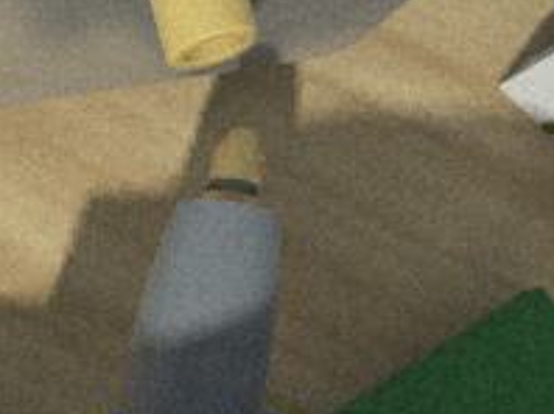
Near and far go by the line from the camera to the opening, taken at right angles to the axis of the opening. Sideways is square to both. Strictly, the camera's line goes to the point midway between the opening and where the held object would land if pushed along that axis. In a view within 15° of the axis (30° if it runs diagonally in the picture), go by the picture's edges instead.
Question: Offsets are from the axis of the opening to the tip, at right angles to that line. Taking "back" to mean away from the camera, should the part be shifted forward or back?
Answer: forward

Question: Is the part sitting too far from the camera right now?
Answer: Yes

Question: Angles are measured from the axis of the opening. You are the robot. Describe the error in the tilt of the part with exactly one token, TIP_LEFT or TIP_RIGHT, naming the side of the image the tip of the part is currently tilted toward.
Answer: TIP_RIGHT
